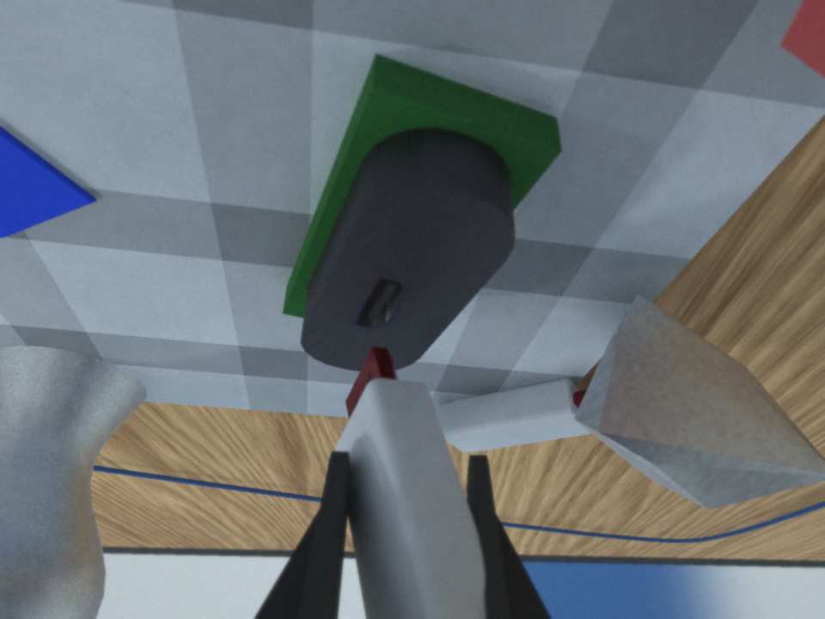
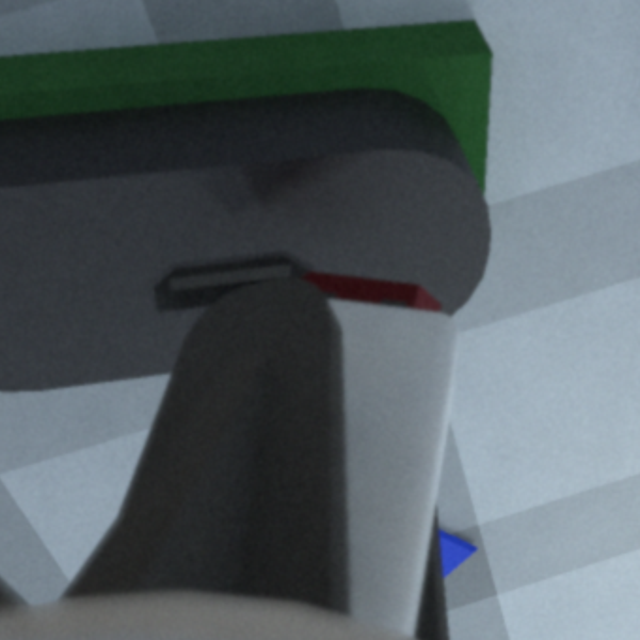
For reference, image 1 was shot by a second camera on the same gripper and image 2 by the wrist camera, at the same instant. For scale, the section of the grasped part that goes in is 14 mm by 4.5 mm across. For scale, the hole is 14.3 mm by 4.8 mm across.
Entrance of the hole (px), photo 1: (381, 306)
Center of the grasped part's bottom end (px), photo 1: (370, 375)
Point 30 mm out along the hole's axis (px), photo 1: (371, 490)
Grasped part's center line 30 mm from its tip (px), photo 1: (410, 534)
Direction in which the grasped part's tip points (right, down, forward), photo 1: [-0.23, -0.66, 0.71]
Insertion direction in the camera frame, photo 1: [0.02, -0.85, 0.53]
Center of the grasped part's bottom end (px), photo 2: (364, 297)
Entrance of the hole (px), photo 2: (232, 282)
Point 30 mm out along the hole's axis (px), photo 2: (281, 516)
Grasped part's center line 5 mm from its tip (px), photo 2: (356, 326)
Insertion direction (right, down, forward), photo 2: [-0.27, -0.68, 0.68]
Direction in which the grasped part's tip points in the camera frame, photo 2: [0.06, -0.58, 0.81]
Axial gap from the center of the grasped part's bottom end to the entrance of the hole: 7.1 mm
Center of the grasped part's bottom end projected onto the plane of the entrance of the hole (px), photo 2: (349, 251)
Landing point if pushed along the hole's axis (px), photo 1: (372, 339)

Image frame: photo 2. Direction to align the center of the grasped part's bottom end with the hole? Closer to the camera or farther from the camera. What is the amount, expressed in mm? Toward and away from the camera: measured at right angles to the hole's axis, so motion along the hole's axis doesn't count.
Farther, 0.3 mm

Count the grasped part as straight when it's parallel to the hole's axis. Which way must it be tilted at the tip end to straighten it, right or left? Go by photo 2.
left

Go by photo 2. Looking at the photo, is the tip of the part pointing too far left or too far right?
It's pointing too far right.

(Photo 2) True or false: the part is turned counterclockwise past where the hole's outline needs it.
False

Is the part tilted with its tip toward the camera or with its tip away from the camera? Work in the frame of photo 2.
It's tilted 12° with its tip away from the camera.

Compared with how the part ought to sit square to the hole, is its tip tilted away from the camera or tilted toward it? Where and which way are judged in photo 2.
Away from the camera

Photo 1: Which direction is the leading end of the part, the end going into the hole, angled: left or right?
left

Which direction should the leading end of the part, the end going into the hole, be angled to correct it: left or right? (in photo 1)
right

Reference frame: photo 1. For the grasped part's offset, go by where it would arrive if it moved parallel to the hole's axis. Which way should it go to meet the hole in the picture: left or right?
Right

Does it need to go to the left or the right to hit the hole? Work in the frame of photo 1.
right
